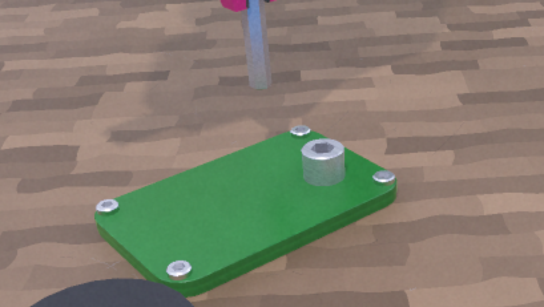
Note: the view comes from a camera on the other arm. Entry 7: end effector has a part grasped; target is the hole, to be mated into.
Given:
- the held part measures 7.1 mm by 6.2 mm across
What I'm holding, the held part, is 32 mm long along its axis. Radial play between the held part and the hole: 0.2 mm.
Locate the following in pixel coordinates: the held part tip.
x=261, y=86

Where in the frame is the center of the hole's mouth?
x=322, y=148

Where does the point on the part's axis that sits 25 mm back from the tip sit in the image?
x=252, y=5

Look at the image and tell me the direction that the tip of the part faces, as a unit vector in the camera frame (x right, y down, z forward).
[0.05, 0.77, 0.64]

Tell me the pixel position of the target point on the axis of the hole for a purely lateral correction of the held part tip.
x=320, y=111

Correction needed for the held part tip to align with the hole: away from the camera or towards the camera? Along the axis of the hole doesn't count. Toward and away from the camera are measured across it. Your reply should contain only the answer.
Towards

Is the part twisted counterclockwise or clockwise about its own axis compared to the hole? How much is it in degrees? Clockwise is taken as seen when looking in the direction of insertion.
Hard to tell from this view: probably between 15° clockwise and 13° counterclockwise. I'd look again from closer, or from another side.

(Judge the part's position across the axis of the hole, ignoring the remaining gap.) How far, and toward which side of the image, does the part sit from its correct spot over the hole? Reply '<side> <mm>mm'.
left 17mm

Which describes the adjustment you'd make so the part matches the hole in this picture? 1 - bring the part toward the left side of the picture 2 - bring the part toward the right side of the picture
2

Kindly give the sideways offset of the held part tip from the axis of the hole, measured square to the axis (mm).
28 mm
